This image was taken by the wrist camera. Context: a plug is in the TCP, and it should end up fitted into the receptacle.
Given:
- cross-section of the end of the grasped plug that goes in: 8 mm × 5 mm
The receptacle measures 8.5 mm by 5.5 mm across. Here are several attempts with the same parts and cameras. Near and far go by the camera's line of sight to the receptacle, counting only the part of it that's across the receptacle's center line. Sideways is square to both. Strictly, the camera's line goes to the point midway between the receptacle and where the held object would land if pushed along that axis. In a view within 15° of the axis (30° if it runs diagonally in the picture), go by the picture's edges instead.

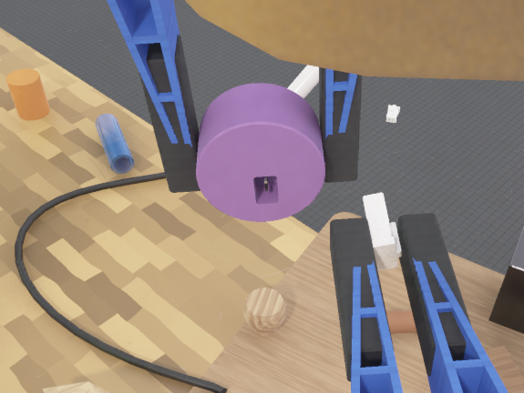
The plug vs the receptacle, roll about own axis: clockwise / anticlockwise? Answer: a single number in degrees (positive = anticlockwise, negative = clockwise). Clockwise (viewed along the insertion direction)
+10

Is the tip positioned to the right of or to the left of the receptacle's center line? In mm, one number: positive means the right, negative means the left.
+25.4

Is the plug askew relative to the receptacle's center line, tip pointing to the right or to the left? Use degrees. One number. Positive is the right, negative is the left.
0

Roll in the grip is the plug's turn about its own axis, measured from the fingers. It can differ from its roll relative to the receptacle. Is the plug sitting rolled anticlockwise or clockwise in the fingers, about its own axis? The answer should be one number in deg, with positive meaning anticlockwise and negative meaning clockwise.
+10

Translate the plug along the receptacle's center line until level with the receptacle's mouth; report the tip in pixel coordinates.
[374, 202]

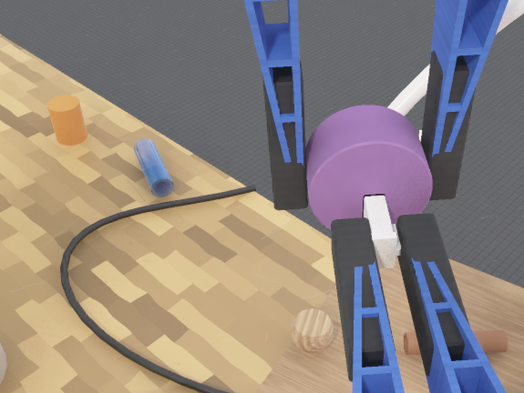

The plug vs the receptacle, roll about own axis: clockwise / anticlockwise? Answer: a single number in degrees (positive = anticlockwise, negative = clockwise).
0

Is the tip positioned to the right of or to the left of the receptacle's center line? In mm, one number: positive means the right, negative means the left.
0.0

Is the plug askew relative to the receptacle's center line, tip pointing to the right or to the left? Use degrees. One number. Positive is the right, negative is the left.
0

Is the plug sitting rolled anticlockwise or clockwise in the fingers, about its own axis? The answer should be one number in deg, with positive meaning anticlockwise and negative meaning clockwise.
0

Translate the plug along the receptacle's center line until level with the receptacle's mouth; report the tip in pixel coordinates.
[373, 207]

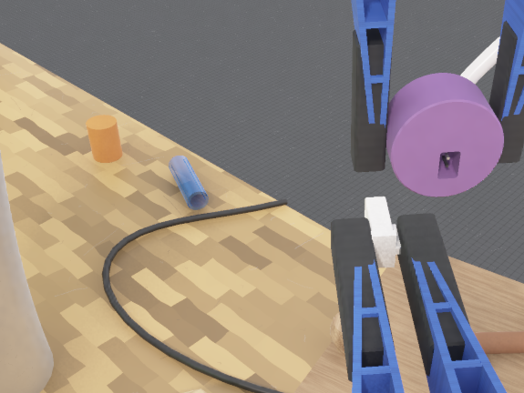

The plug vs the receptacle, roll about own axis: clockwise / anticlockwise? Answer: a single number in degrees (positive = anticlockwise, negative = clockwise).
0

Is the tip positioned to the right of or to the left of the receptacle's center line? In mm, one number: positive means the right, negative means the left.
-21.4

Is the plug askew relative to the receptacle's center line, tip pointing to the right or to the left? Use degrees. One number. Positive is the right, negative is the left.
+1

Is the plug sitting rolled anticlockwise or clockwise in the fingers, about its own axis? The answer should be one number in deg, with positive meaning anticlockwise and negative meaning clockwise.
0

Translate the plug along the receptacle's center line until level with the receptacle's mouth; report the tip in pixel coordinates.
[365, 169]

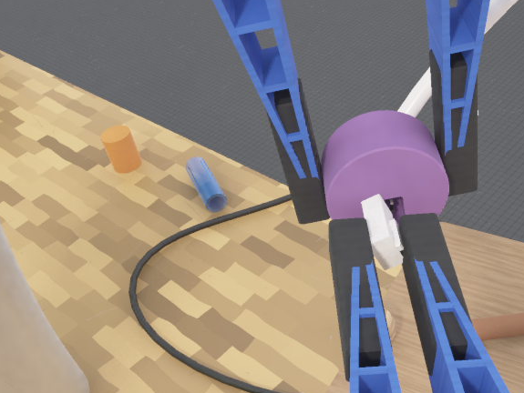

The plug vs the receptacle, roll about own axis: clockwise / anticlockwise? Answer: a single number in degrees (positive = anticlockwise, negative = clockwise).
+18

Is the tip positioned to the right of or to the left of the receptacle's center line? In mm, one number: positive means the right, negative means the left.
-3.8

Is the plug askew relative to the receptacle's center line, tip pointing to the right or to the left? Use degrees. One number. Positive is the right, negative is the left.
0

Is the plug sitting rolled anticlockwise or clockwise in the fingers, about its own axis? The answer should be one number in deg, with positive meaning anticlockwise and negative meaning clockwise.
+27

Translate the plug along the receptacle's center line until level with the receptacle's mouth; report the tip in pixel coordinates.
[376, 207]

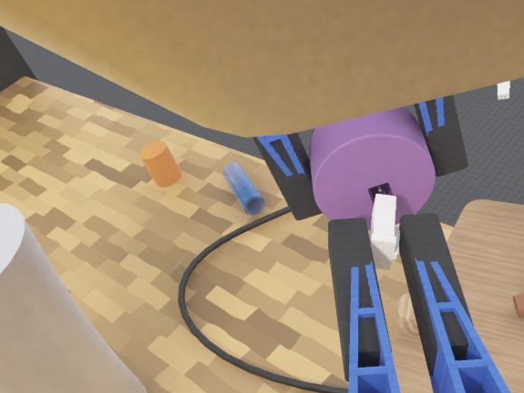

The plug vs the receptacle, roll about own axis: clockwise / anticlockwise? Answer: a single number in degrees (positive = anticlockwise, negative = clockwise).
-23

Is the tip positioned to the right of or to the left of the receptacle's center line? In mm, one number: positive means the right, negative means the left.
-0.1

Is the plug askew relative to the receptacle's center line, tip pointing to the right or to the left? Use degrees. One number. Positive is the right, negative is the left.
+12

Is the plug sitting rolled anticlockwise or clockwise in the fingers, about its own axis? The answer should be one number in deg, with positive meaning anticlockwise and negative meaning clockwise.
-5

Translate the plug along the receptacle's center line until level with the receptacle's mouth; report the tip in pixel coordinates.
[381, 197]

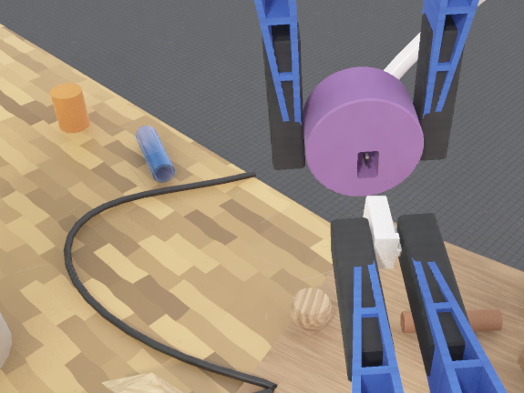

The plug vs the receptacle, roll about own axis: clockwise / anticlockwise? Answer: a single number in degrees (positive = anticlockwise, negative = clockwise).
-5

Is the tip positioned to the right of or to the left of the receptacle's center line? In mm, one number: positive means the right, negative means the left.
-0.7

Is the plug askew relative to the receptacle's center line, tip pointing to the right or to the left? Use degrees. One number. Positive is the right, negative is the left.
0

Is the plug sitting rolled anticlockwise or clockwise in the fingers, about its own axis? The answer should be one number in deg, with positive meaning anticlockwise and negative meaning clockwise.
-5

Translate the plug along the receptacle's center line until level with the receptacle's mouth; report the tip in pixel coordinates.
[367, 174]

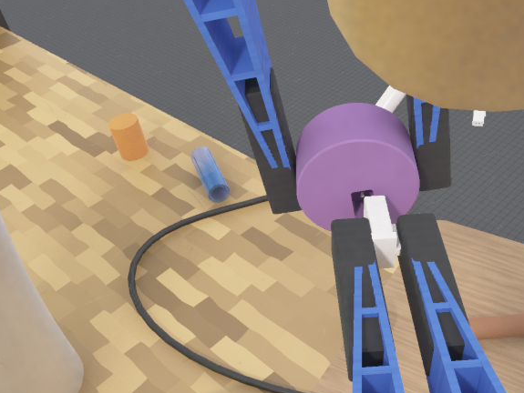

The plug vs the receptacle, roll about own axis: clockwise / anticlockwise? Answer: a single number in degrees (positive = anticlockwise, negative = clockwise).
-9

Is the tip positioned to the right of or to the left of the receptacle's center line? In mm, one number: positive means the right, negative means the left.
+2.3

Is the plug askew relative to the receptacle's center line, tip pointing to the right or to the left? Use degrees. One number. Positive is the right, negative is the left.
-3

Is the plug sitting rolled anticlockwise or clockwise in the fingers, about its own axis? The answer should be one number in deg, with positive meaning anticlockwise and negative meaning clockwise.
0

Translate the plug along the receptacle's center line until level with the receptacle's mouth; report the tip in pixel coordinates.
[373, 203]

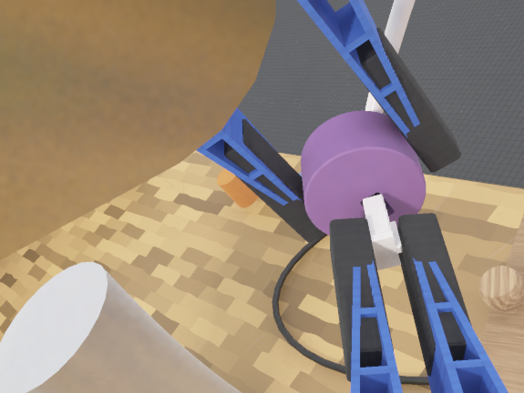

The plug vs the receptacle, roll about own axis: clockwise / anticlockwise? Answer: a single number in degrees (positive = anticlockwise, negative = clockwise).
-19

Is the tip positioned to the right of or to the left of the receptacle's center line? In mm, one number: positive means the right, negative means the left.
-0.5

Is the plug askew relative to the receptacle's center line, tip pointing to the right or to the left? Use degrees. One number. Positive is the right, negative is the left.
0

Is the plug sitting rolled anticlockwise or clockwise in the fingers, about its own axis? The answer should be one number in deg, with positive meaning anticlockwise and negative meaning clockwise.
+15

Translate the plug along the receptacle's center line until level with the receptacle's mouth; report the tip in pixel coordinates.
[374, 203]
